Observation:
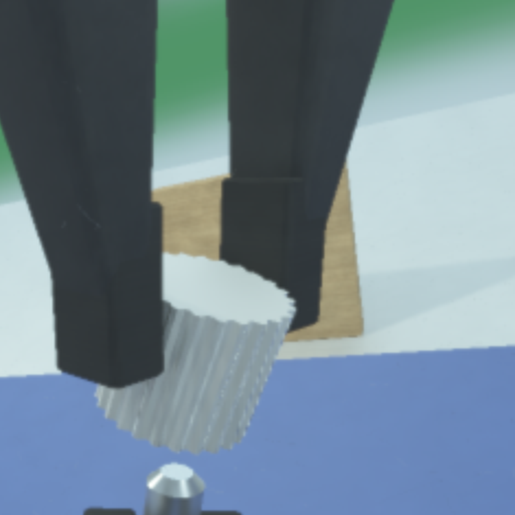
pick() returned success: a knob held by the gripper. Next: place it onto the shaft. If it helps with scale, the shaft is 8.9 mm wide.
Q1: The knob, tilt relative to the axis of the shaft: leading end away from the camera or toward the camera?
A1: Away
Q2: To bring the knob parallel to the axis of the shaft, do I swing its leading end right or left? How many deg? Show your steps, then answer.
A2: Leading end at [170, 409]
20 mm back along its center line: [209, 288]
If it were straight, that would be at [184, 281]
The difference has a component of 25.5 px right
At about 7.36 px/mm, that's 25.5 / 7.36 = 3.5 mm
Its back end leans asin(3.5 / 20) = 10° that way, so its leading end points left
=> Right, 10°
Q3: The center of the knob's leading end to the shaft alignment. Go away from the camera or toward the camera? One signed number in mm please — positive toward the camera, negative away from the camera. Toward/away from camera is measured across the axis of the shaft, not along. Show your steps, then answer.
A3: Leading end at [170, 409], shaft at [176, 471]
Gap along the axis ≈ 9.4 mm
Pushed straight on, it lands at [163, 462]
Its miss has a component of 7.2 px away from the camera
Scale that way ≈ 3.04 px/mm
Offset = 7.2 / 3.04 = 2.4 mm
=> +2.4
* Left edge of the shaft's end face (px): [160, 469]
